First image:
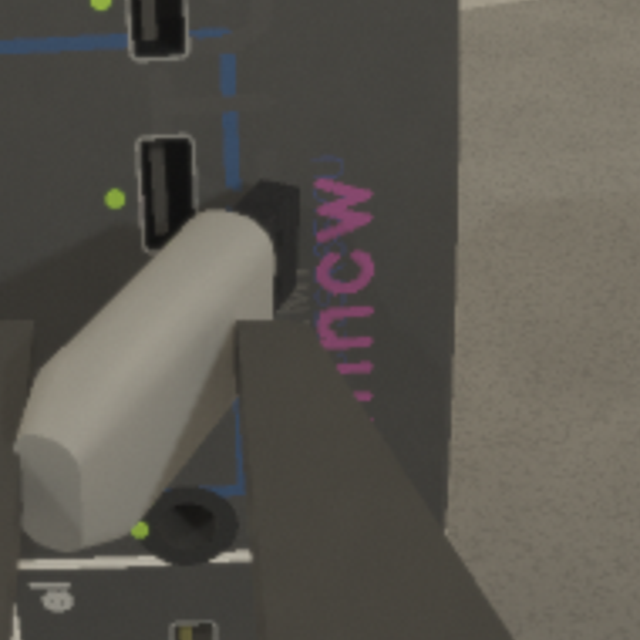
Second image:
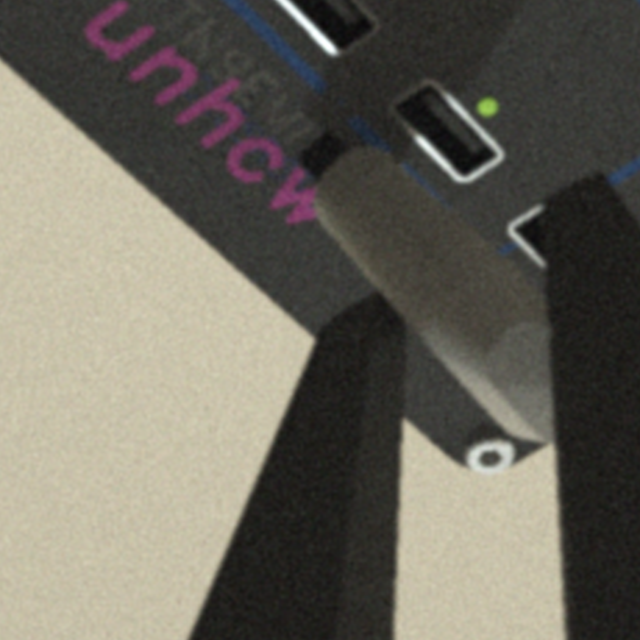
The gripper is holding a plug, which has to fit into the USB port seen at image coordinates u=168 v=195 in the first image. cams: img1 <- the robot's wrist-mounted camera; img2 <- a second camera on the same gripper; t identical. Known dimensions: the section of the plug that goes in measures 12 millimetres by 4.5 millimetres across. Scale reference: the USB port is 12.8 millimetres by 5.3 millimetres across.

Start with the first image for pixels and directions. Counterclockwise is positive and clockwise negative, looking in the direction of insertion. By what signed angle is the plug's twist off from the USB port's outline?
-3.5°
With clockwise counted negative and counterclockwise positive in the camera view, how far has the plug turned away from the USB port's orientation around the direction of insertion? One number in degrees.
-3.5°
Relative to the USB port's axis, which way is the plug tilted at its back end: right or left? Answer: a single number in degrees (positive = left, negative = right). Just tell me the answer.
27.1
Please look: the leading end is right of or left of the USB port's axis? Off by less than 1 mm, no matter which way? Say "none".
right
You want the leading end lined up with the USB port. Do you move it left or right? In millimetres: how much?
left, 10.8 mm
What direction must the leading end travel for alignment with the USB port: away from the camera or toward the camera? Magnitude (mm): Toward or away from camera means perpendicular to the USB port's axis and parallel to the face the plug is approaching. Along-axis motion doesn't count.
toward, 4.4 mm
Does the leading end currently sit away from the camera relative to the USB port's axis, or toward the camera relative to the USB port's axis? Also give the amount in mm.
away, 4.4 mm
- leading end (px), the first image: (278, 233)
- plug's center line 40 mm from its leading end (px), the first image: (89, 449)
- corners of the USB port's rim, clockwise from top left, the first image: (138, 139), (190, 136), (196, 248), (146, 251)
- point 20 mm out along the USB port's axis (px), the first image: (171, 288)
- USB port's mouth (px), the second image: (446, 131)
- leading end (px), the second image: (344, 180)
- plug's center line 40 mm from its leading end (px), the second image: (506, 345)
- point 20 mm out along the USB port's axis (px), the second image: (457, 262)
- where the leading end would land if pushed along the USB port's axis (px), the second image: (344, 163)
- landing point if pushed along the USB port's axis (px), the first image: (276, 221)
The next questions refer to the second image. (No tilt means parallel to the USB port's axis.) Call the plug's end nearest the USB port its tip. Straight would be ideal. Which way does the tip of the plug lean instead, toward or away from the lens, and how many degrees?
Away from the lens, 18.0°
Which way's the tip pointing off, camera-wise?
Away from the camera.
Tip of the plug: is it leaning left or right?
Left.
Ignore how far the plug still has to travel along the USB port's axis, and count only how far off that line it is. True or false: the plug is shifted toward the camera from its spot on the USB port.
False
